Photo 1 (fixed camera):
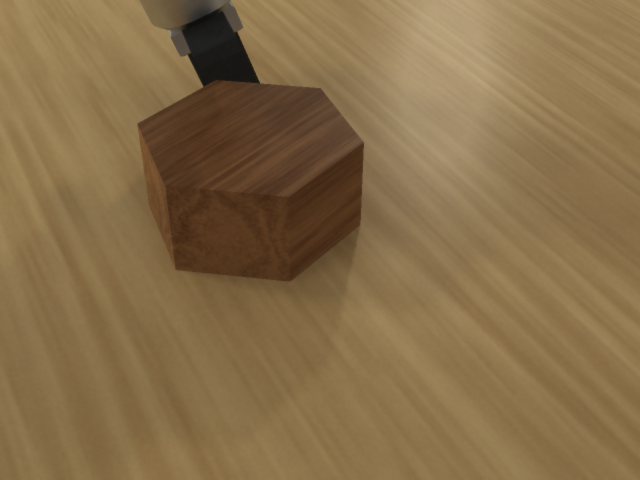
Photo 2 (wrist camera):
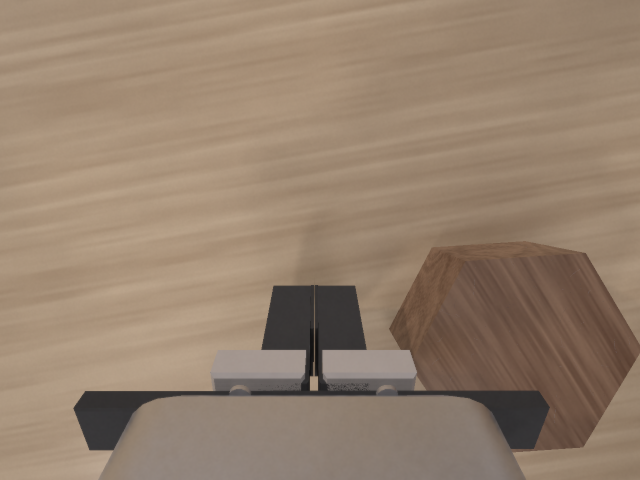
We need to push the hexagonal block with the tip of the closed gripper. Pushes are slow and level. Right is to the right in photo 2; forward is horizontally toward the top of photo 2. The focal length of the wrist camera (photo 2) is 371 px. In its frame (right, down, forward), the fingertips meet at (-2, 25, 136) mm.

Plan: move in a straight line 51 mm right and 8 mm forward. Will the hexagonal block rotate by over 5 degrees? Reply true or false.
true

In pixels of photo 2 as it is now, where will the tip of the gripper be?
(452, 286)

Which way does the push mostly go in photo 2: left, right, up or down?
right

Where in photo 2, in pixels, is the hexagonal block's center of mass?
(500, 337)

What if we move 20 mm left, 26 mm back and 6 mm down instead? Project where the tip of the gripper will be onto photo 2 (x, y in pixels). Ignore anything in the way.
(264, 367)

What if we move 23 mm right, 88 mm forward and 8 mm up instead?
(385, 46)

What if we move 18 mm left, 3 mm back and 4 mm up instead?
(262, 319)

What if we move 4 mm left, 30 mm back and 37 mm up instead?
(301, 452)
